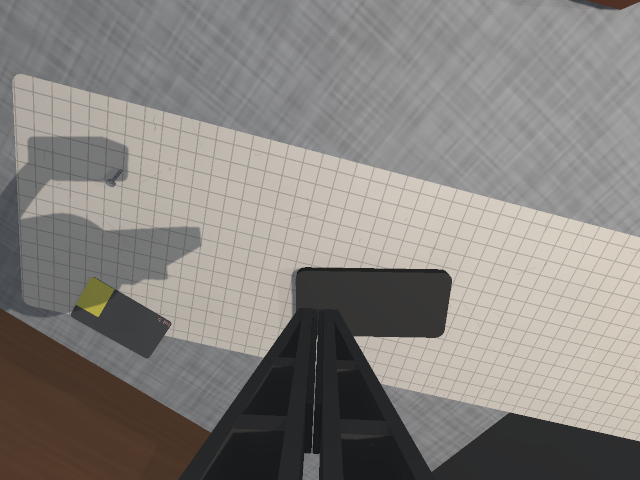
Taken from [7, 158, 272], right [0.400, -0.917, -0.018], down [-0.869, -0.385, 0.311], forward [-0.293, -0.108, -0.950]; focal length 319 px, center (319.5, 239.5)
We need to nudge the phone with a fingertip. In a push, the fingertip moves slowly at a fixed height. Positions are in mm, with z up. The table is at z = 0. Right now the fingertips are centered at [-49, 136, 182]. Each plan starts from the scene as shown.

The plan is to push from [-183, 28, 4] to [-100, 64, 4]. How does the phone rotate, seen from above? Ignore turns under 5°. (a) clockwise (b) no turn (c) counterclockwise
b

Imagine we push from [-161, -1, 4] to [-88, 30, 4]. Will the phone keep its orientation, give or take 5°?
No

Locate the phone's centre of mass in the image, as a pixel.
[371, 303]

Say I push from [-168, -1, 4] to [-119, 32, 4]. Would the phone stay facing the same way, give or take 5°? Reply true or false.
false

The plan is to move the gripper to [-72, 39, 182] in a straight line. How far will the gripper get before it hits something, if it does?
All the way

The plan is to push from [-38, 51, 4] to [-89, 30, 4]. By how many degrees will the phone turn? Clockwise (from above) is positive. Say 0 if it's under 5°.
18
